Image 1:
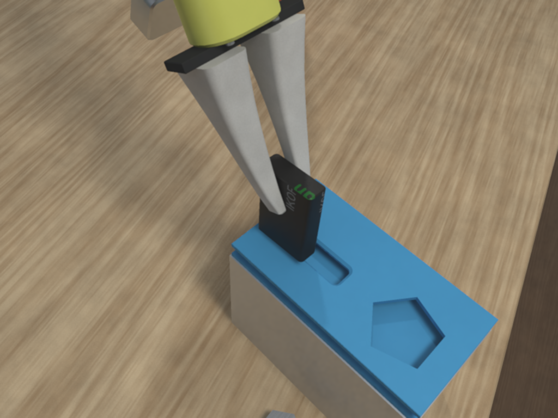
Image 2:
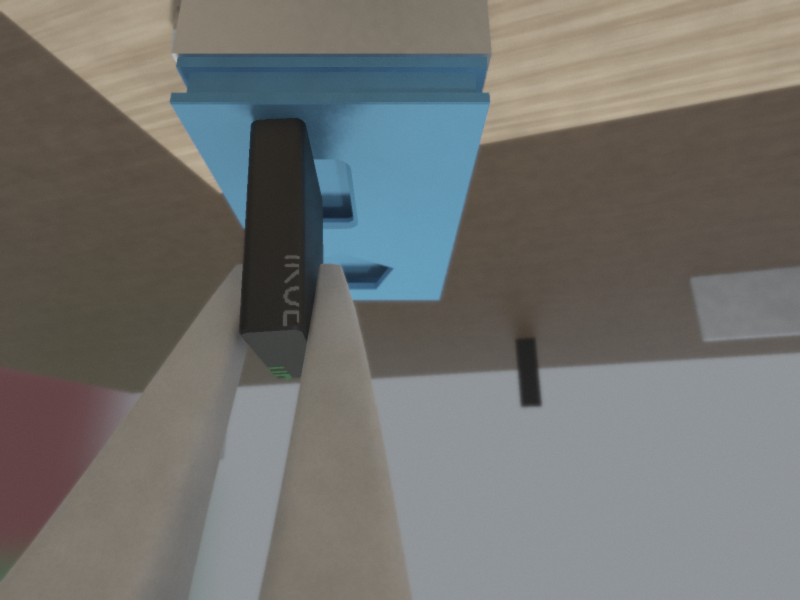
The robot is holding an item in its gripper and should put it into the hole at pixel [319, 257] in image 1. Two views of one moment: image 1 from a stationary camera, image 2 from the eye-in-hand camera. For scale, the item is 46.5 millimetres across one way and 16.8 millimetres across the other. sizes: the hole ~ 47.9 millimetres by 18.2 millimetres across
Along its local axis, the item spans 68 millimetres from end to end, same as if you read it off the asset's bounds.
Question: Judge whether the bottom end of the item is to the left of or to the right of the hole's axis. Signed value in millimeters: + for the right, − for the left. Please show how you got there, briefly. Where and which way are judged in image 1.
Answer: Leading end at (286, 239), hole at (319, 257)
Gap along the axis ≈ 3.2 mm
Pushed straight in, it lands at (285, 242)
Its miss has a component of 36.2 px to the left
Scale that way ≈ 1.33 px/mm
Offset = 36.2 / 1.33 = 27.2 mm
=> -27.2
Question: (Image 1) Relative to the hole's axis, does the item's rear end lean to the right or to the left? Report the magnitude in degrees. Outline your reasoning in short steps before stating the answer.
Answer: Leading end at (286, 239)
50 mm back along its center line: (290, 194)
If it were straight, that would be at (291, 199)
The difference has a component of 1.3 px to the left
At about 1.47 px/mm, that's 1.3 / 1.47 = 0.9 mm
Its rear end leans asin(0.9 / 50) = 1° that way, so its leading end points to the right
=> 1° left
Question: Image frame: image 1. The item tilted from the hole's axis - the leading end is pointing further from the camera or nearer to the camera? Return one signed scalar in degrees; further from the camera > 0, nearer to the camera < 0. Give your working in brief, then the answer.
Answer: If it were straight, the item would be seen about 33° from end-on
It's seen about 39° from end-on
Its rear end leans 39 - 33 = 6° further from the camera, so its leading end points nearer to the camera
=> -6
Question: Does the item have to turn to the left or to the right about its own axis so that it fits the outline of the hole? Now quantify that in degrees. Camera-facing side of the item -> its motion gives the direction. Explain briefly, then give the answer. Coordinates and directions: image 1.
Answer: Across its leading end, its midline runs from (265, 223) to (307, 257)
Matched to the hole, that would run from (265, 223) to (307, 257)
So it's rolled about 0°
=> 0°
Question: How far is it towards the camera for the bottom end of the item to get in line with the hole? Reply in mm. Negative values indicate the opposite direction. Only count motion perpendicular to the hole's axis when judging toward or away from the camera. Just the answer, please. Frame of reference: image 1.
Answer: 7.9
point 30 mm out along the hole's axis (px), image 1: (324, 235)
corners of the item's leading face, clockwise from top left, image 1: (258, 228), (272, 218), (314, 251), (300, 262)
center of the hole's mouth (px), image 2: (326, 198)
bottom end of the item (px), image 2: (290, 165)
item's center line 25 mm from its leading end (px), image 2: (289, 228)
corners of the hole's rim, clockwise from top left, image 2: (292, 162), (344, 162), (354, 226), (312, 226)
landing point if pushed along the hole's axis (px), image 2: (291, 157)
